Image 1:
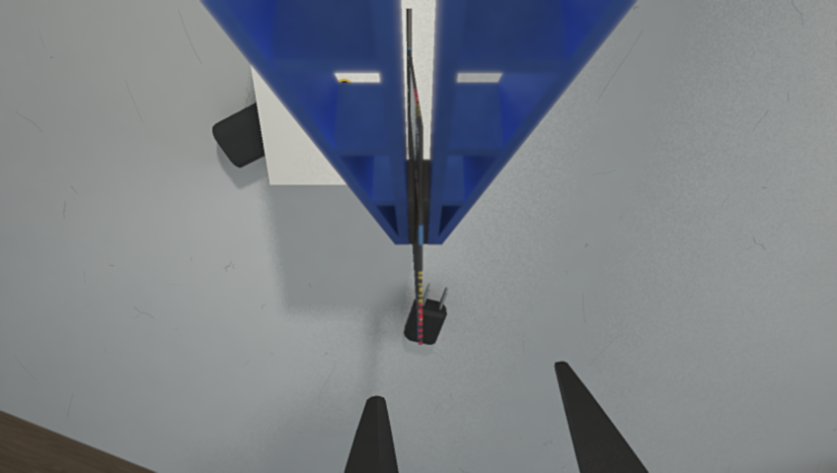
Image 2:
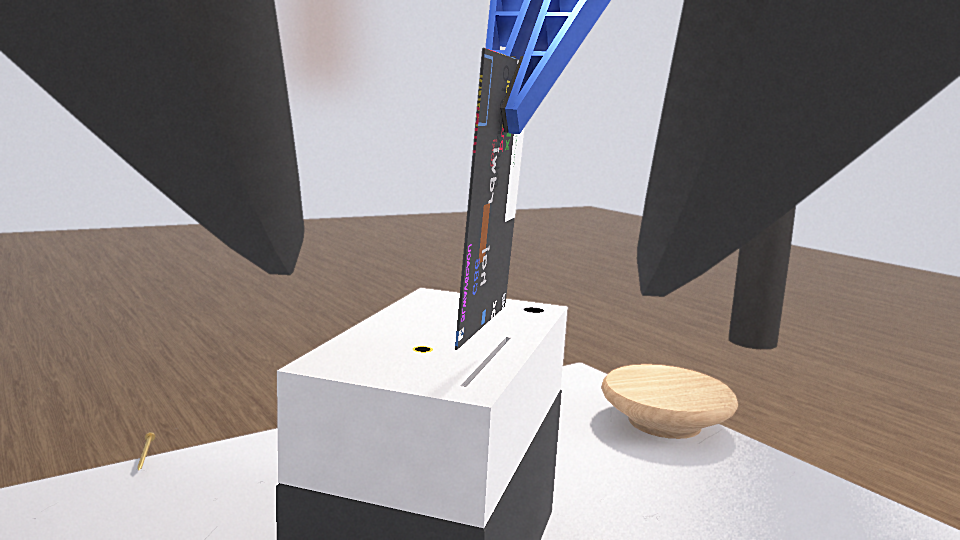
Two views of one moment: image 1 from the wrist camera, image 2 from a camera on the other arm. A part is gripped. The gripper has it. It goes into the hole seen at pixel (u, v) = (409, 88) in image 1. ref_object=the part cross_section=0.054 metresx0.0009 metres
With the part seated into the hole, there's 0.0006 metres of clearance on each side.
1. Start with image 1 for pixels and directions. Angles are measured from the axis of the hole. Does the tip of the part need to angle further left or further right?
Further right
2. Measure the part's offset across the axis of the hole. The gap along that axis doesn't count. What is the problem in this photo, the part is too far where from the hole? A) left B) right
B
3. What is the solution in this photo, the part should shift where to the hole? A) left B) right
A
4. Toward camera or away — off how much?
9.5 mm away from the camera.
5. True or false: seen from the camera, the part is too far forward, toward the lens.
False
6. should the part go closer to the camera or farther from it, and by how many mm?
closer to the camera, 9.5 mm
